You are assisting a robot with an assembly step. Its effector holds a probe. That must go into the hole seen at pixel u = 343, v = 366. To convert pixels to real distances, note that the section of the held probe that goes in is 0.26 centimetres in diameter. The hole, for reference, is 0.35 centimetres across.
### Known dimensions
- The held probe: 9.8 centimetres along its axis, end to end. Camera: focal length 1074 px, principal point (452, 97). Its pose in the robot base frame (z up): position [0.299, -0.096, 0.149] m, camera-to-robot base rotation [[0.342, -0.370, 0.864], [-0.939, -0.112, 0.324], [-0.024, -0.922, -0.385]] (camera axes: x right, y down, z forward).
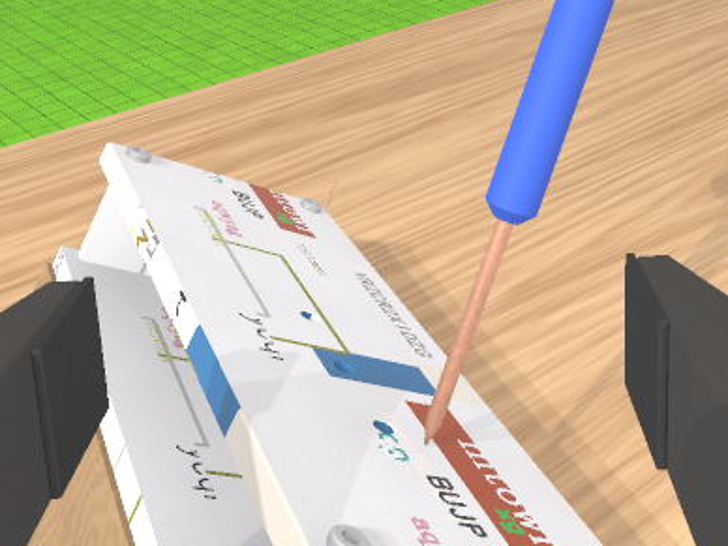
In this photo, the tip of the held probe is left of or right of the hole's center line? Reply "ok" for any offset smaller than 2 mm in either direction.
Right
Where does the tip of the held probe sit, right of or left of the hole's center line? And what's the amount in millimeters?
Right, 16.8 mm
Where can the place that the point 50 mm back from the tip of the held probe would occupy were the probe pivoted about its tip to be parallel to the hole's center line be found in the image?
(574, 151)
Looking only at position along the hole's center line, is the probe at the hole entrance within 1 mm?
Yes
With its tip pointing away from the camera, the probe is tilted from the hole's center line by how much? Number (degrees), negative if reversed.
-1
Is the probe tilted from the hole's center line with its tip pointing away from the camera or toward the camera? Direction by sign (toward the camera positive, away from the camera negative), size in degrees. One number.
1
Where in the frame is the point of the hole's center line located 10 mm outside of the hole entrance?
(370, 314)
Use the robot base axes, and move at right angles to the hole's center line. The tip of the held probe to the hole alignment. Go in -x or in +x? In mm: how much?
+x, 10.1 mm
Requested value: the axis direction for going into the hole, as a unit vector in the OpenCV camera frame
[-0.44, 0.89, 0.13]
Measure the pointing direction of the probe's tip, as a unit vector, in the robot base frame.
[-0.38, 0.23, -0.89]
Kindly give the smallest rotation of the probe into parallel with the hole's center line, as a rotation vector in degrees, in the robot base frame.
[6, 0, -3]
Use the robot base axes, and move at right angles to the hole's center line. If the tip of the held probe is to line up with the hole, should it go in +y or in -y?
+y
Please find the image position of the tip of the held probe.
(425, 444)
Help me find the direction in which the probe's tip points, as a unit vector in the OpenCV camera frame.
[-0.33, 0.94, 0.09]
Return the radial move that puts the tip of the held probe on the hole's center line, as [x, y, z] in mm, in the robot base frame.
[10.1, 18.1, 3.0]
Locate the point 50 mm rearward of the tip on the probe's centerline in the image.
(536, 134)
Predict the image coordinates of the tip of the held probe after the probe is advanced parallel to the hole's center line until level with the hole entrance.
(424, 445)
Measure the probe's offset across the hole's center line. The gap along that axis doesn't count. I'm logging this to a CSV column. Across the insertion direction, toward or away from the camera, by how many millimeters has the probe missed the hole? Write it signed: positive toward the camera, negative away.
12.4
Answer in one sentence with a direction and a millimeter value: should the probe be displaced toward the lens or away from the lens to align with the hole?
It should be displaced 12.4 mm away from the lens.
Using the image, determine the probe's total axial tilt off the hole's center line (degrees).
7°
